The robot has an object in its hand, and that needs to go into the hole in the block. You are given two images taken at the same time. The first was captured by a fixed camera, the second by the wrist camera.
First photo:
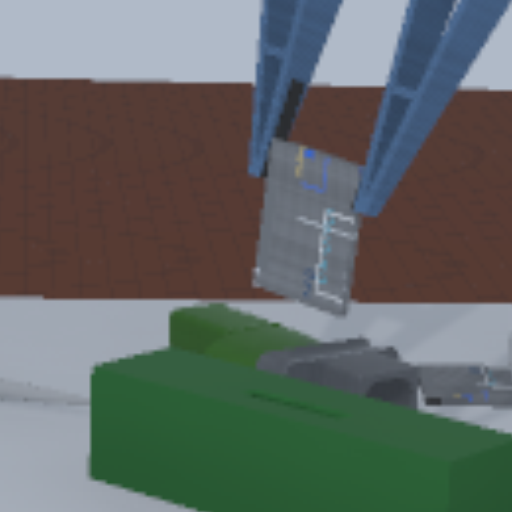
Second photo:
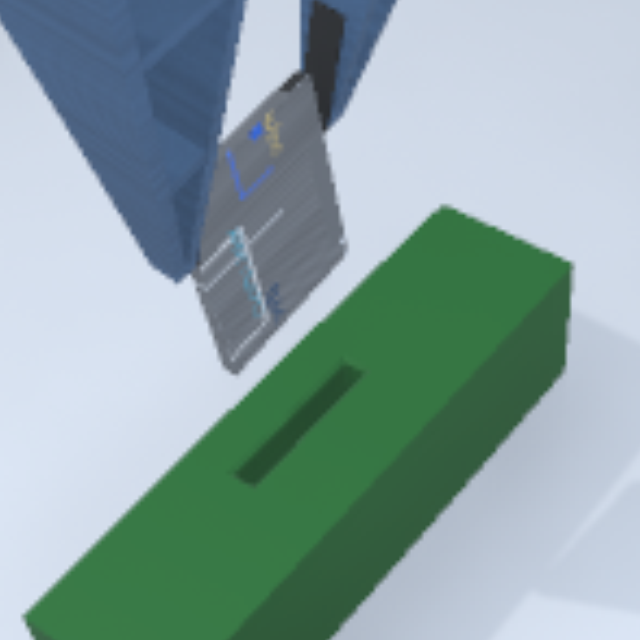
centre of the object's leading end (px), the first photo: (299, 300)
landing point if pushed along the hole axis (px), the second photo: (303, 418)
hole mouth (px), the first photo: (296, 403)
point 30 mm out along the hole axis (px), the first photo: (301, 263)
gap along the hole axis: 22.0 mm
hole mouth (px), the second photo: (300, 419)
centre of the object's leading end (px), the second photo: (288, 310)
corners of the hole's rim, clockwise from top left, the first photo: (244, 393), (255, 390), (349, 414), (337, 418)
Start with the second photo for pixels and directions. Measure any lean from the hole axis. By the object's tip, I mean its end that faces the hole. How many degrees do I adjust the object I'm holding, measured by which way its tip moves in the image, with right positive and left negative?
-5°
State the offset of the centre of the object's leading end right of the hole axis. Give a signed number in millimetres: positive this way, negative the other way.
0.3
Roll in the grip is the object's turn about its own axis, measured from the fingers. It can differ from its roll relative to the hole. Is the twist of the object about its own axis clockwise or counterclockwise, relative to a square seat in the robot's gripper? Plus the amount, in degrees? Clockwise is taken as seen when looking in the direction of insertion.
0°
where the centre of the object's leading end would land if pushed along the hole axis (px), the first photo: (295, 403)
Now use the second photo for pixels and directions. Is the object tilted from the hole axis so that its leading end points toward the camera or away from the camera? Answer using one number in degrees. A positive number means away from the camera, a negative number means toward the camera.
5
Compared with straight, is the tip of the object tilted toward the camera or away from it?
The tip is tilted 5° away from the camera.
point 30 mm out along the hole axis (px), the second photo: (279, 267)
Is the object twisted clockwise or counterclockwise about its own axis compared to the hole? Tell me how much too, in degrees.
0°
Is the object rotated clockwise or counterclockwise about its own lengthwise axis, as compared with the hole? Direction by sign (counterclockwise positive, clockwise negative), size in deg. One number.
0
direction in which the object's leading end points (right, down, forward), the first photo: [-0.14, 0.96, 0.26]
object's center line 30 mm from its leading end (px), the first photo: (318, 161)
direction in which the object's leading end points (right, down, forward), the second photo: [0.23, 0.42, 0.88]
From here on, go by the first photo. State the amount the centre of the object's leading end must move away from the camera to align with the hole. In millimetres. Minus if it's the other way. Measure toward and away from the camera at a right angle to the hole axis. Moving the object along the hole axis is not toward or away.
-0.3
